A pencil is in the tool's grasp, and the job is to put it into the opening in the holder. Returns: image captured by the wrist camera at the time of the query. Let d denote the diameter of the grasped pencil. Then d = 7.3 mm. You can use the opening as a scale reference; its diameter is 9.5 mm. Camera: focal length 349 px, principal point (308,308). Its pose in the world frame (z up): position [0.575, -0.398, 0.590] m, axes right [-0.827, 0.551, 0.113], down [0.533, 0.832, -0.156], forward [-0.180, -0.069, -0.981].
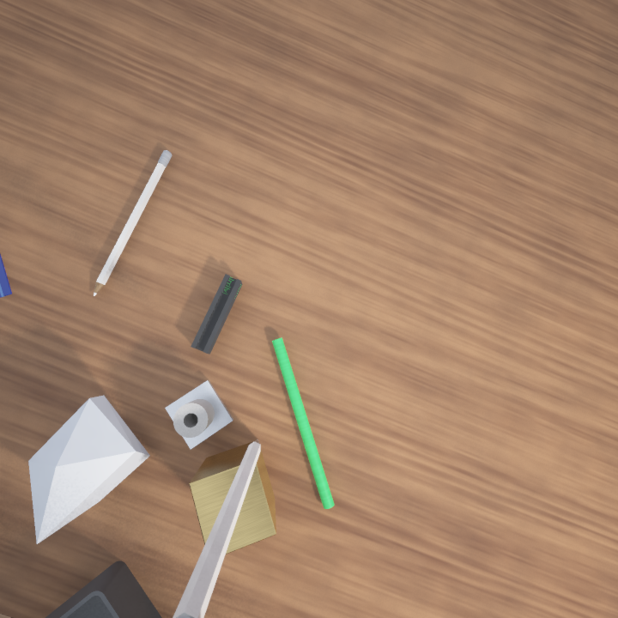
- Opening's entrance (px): (190,420)
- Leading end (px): (257,440)
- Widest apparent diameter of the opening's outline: 15 px
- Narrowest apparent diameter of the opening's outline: 14 px
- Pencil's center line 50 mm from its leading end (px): (241,482)
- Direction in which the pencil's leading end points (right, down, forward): [0.00, 0.00, 1.00]

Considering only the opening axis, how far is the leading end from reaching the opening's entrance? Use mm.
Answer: Hard to tell from nearly end-on: about 25 to 52 mm. A look from the side would help.
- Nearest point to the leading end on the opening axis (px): (177,429)
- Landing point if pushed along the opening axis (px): (259,429)
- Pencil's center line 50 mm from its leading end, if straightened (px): (254,464)

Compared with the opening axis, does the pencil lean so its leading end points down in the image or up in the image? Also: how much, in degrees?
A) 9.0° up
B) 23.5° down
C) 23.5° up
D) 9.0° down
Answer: A

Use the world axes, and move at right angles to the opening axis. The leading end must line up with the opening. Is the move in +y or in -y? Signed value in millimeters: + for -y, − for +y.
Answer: +31

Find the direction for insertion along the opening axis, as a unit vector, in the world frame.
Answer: [0.00, 0.00, -1.00]

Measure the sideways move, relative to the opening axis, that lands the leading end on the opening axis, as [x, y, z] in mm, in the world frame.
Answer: [34.3, -31.4, 0.0]

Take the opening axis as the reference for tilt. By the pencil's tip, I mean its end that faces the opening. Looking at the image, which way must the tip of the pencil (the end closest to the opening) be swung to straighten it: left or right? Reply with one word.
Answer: left

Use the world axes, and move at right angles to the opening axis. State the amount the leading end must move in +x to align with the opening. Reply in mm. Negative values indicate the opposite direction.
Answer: +34

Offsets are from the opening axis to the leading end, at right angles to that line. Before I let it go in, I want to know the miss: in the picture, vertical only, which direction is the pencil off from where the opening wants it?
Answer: Down

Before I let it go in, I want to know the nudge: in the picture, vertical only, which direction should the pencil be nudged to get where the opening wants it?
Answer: Up
